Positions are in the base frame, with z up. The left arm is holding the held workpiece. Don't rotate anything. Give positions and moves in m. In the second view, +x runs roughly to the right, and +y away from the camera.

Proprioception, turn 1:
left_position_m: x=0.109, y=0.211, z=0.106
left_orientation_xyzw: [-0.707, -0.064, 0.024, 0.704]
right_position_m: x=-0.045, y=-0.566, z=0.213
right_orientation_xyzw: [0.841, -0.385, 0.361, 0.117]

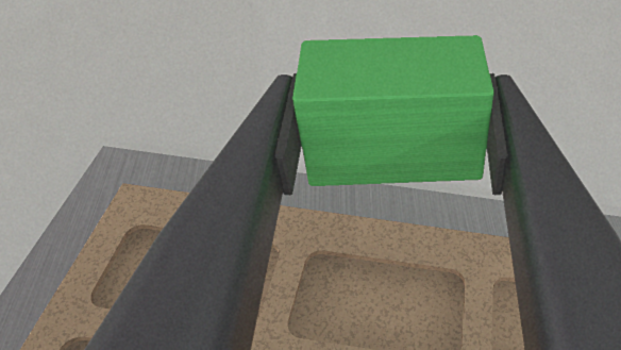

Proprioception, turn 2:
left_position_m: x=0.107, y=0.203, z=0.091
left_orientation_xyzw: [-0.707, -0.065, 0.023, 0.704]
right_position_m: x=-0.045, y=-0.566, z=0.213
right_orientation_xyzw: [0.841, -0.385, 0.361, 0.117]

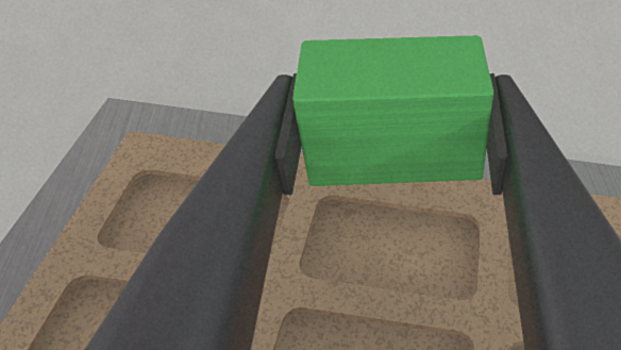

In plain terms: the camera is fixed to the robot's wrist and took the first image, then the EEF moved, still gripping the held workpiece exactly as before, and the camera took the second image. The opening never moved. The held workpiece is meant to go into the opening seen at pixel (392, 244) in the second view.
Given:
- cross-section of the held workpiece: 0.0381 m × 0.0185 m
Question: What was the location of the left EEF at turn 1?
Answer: x=0.109, y=0.211, z=0.106
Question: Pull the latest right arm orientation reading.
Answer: [0.841, -0.385, 0.361, 0.117]
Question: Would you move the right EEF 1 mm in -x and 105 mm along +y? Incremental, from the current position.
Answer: x=-0.001, y=0.105, z=0.000
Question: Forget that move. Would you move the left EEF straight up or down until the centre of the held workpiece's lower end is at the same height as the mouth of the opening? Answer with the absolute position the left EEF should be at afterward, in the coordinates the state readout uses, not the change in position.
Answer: x=0.107, y=0.203, z=0.061
